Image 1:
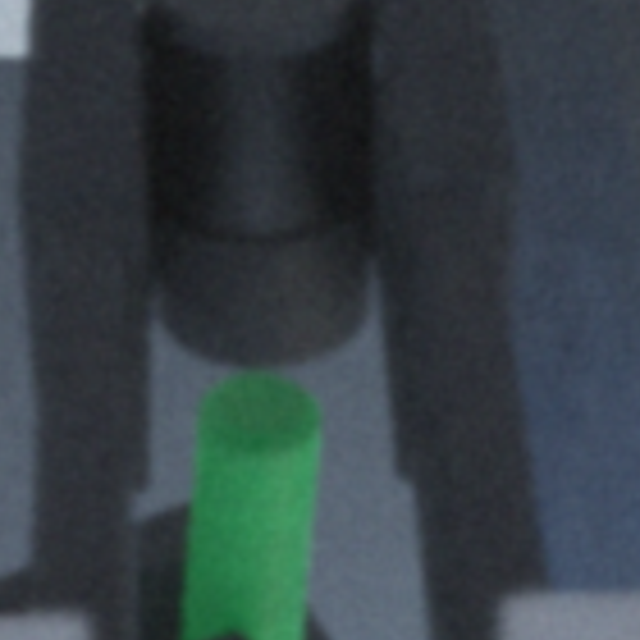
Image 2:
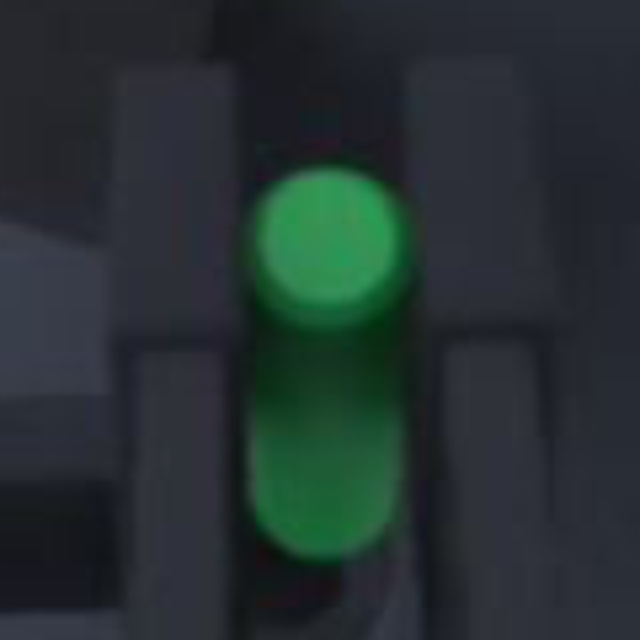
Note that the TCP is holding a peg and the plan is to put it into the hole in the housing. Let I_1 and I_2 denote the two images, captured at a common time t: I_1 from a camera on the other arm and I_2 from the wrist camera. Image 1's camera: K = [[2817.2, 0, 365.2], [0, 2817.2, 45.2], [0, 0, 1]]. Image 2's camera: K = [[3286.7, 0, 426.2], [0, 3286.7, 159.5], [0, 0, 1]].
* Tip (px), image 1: [260, 403]
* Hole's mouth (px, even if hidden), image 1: [262, 301]
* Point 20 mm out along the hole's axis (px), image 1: [266, 537]
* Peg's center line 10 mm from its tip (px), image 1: [251, 520]
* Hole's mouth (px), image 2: [280, 561]
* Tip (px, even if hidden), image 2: [323, 495]
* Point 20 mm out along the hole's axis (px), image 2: [289, 423]
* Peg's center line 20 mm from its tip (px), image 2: [326, 370]
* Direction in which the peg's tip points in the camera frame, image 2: [-0.03, 0.41, 0.91]
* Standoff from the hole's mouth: 10.3 mm
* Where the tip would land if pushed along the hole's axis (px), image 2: [317, 563]
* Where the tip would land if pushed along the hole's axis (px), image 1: [258, 278]

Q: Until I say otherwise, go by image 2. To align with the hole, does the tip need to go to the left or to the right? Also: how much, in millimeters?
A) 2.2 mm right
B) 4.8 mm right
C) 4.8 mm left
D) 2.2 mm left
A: D

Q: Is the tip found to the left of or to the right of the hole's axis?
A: Right

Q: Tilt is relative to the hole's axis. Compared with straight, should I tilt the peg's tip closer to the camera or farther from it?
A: Closer to the camera.

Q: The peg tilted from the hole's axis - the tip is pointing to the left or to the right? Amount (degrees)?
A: 1 degree right

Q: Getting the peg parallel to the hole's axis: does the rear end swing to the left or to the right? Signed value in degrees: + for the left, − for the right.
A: -1

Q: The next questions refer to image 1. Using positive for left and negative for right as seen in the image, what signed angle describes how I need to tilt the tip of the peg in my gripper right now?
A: 4°

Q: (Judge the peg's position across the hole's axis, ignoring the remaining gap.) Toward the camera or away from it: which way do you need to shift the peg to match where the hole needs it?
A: Toward
